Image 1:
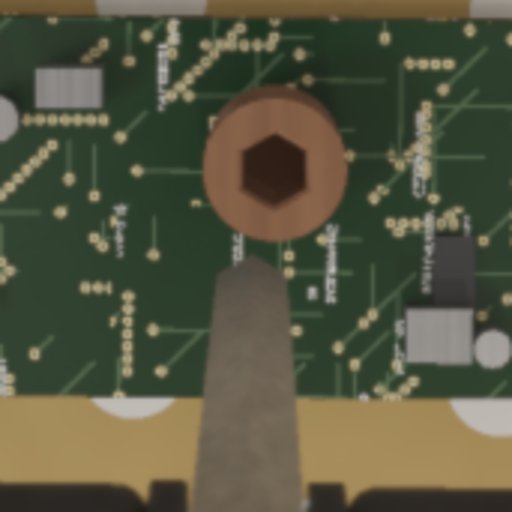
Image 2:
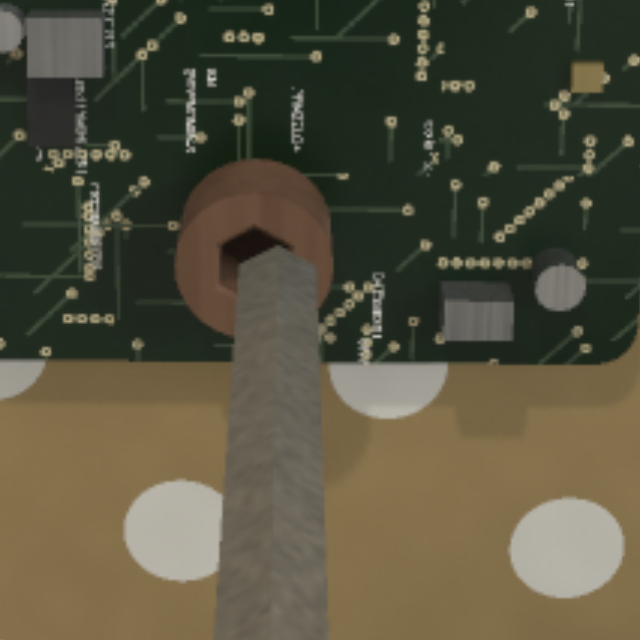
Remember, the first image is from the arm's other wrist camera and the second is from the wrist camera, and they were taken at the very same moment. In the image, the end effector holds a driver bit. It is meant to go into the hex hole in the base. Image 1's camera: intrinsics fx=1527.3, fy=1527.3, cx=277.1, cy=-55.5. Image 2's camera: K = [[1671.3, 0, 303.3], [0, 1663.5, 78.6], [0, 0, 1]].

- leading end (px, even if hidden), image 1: (251, 292)
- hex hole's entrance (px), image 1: (275, 170)
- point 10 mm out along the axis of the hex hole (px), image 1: (276, 190)
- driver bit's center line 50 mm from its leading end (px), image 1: (247, 504)
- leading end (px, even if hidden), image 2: (277, 283)
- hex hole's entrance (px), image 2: (254, 267)
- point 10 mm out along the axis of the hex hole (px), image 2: (251, 312)
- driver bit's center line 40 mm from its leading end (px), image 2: (272, 580)
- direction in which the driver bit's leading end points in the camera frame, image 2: [-0.01, -0.32, 0.95]
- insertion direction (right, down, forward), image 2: [-0.01, -0.29, 0.96]
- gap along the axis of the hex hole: 20.0 mm
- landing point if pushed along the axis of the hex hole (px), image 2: (278, 196)
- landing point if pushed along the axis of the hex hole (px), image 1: (252, 238)

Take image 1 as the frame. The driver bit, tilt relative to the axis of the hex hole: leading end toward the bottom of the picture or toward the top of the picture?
down

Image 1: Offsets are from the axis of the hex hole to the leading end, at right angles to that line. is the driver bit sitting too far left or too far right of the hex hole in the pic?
too far left

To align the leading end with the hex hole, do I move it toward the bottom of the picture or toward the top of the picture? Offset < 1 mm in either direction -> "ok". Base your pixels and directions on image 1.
up

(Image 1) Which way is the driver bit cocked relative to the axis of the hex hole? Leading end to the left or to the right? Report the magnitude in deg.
0 degrees
